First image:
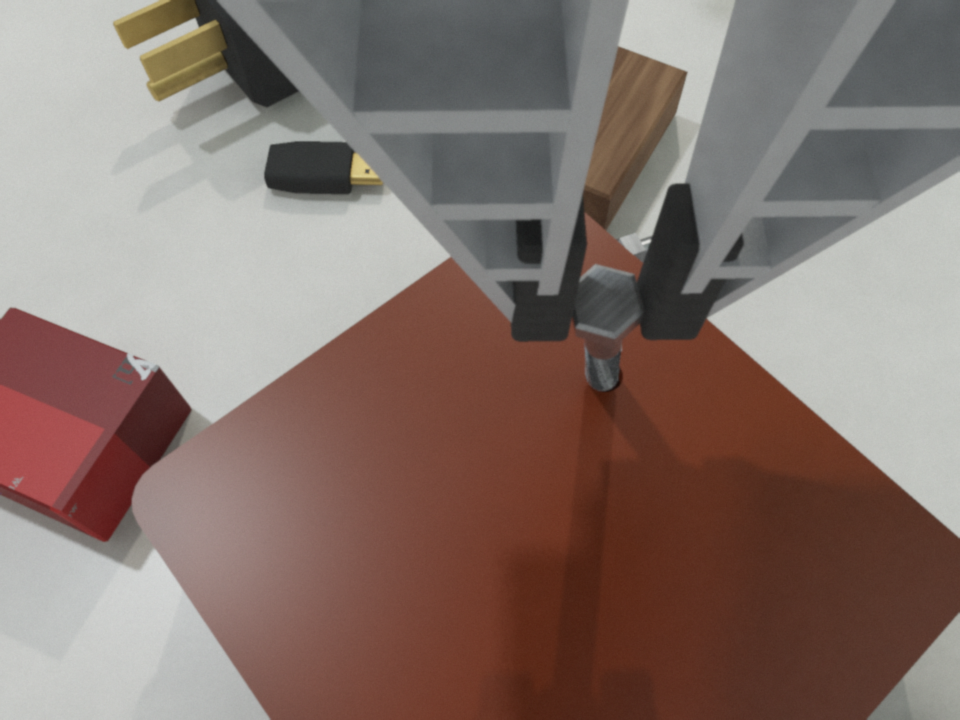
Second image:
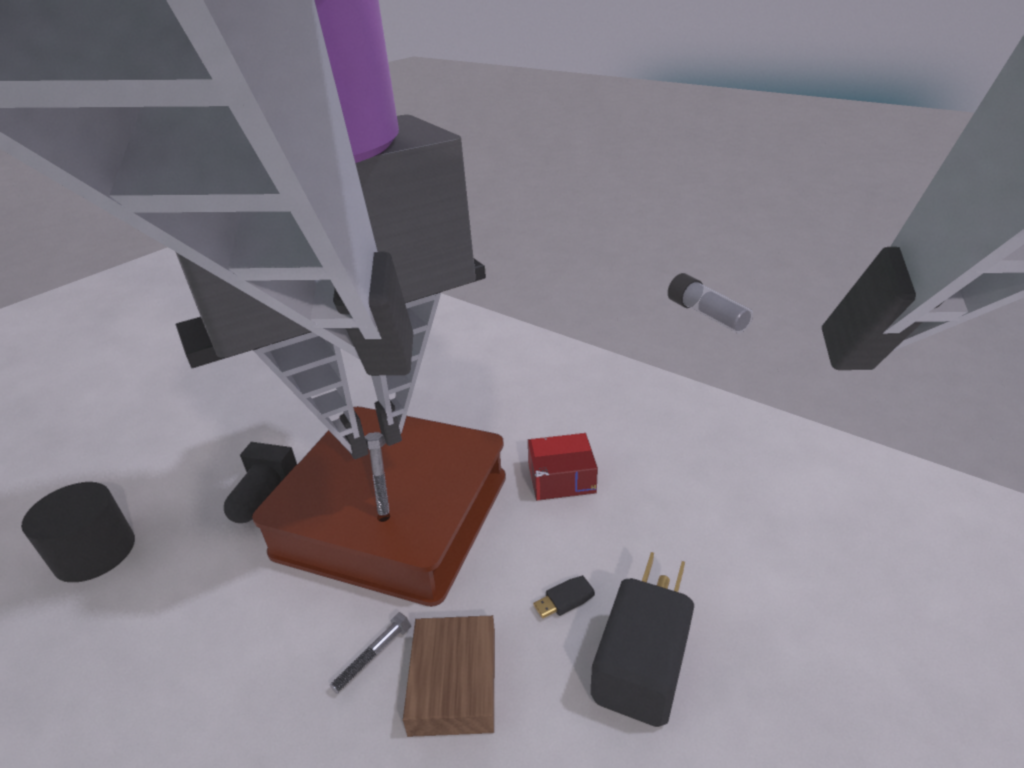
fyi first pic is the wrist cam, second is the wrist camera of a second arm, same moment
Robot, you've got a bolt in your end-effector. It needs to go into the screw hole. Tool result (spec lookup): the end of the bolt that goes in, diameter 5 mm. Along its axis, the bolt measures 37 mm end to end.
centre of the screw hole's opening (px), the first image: (604, 375)
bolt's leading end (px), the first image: (602, 375)
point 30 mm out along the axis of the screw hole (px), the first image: (635, 266)
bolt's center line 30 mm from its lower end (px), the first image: (604, 317)
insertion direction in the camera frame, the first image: [0.01, 0.47, 0.89]
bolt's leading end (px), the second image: (383, 512)
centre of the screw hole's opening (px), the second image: (383, 516)
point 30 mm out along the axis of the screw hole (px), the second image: (371, 466)
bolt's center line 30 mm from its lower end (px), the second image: (375, 450)
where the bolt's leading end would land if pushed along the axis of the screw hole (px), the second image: (384, 515)
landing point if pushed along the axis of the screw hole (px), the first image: (600, 380)
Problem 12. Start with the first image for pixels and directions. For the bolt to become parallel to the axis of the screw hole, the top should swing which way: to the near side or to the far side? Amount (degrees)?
far side, 14.8°
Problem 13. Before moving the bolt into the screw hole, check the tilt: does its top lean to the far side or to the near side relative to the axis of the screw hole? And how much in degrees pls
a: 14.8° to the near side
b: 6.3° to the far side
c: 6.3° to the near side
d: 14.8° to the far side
a
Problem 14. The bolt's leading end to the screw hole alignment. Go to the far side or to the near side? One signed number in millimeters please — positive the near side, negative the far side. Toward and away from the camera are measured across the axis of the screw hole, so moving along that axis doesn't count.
-1.1
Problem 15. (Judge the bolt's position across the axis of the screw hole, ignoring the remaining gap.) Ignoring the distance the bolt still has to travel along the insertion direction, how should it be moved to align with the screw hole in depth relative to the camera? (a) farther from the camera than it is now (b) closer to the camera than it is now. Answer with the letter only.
a
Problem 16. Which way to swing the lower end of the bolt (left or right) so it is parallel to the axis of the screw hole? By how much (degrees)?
left, 2.9°
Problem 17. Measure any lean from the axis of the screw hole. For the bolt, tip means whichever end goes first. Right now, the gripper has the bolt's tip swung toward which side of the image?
Right
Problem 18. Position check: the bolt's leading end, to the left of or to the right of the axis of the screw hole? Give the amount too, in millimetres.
left, 0.3 mm
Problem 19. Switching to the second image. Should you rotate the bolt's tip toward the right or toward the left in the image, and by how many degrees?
Toward the right, 4.6°
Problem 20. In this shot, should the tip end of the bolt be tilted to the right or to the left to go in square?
It should be tilted to the right.
